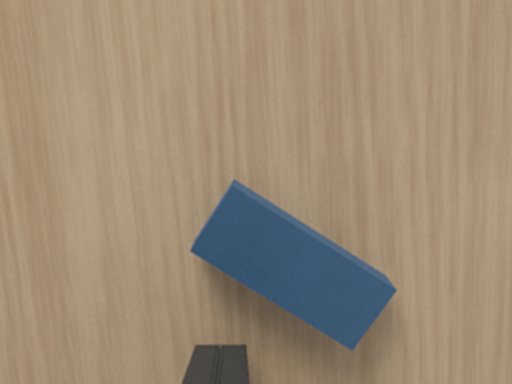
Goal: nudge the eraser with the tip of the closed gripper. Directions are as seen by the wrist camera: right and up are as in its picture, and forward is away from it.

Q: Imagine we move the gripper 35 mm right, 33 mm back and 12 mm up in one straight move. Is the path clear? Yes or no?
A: Yes
